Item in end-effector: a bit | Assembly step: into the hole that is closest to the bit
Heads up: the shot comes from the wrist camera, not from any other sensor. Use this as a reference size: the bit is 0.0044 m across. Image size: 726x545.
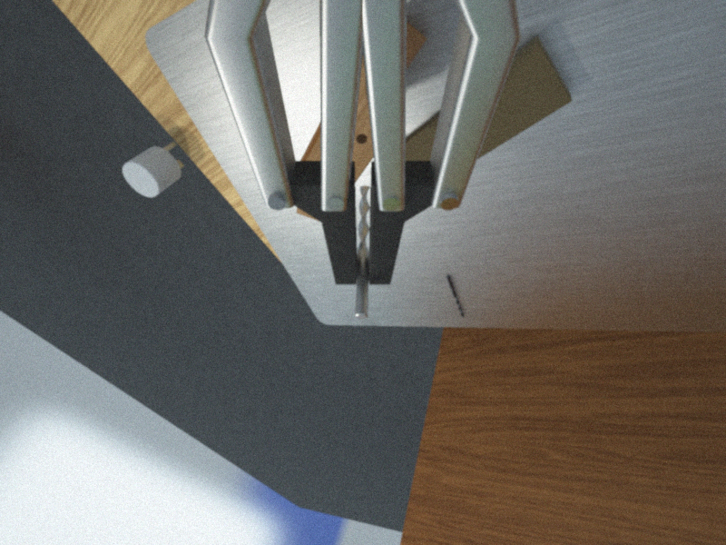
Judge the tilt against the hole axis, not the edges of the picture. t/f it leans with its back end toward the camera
false

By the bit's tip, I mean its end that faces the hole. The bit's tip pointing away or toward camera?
toward

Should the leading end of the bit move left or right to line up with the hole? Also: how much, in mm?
Left, 1.2 mm

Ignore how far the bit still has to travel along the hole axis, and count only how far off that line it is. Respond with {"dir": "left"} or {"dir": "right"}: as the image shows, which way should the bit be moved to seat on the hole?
{"dir": "left"}

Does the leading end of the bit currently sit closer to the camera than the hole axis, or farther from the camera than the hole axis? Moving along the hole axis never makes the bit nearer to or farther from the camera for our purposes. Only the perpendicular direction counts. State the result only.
Closer
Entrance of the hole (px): (362,139)
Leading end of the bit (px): (364,187)
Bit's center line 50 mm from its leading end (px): (362,295)
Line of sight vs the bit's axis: 47°
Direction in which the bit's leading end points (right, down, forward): [0.02, -0.87, 0.49]
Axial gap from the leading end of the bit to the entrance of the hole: 34.8 mm
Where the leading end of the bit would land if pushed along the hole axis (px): (364,136)
